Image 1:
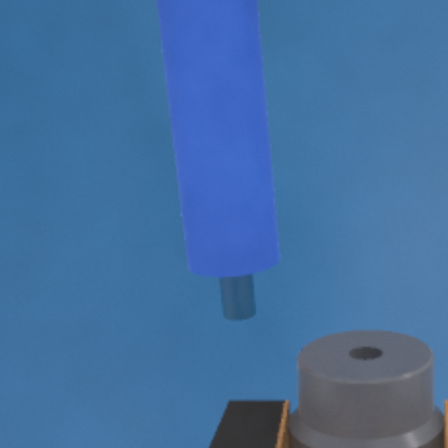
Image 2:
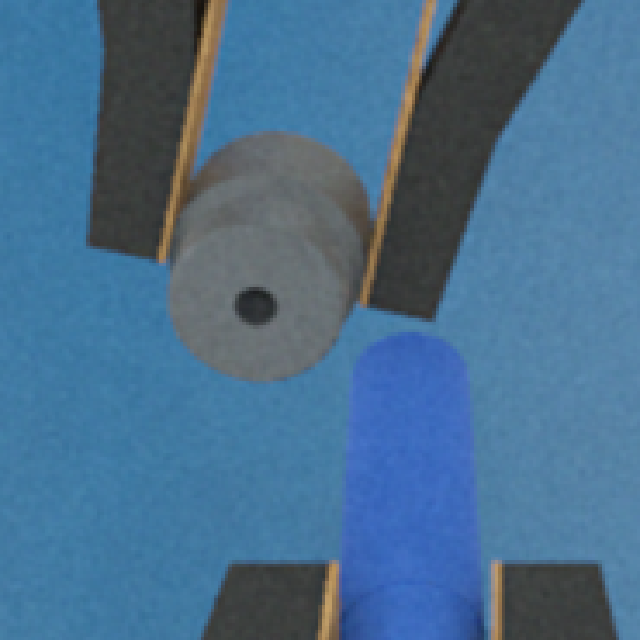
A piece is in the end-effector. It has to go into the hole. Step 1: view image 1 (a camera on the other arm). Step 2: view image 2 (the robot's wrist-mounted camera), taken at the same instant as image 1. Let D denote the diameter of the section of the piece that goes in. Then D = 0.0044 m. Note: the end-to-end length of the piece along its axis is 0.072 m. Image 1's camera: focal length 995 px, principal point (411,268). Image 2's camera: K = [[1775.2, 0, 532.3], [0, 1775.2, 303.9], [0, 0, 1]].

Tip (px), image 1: (239,314)
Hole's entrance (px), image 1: (365,353)
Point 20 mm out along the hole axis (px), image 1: (363,209)
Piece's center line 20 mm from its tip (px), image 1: (224,164)
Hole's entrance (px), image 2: (255,306)
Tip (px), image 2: (410,349)
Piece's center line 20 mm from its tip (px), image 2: (410,453)
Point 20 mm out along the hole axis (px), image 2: (229,403)
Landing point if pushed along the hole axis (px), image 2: (413,320)
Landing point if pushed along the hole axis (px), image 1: (242,360)
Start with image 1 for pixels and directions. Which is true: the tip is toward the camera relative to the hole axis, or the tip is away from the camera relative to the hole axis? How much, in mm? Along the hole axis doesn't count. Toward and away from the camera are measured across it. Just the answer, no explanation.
0.5 mm toward
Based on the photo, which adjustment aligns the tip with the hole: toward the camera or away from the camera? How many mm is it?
0.5 mm away
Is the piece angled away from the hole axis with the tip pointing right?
Yes
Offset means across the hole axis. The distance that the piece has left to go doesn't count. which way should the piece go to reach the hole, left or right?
right
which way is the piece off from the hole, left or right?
left
